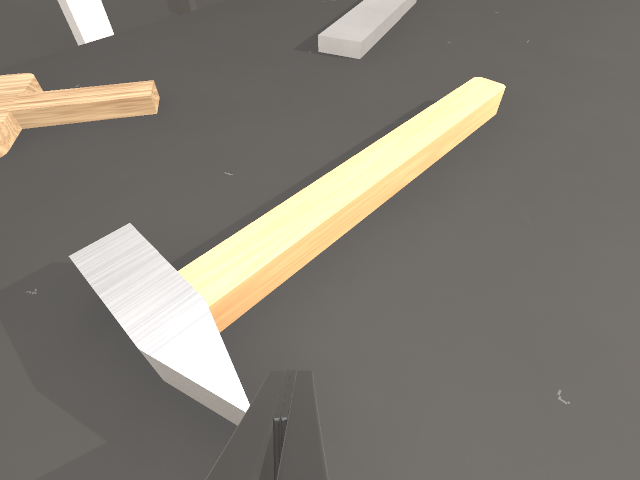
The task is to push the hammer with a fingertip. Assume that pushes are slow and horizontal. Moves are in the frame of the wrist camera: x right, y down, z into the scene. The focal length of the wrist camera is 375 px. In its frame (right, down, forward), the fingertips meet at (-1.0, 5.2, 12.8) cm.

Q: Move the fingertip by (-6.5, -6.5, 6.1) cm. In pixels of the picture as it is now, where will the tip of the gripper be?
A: (171, 214)

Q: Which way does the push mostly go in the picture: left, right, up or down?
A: up

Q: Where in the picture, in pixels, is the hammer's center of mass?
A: (202, 287)

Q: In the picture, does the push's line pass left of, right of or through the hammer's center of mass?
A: Right of it

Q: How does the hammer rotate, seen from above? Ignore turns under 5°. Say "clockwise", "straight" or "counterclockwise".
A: counterclockwise
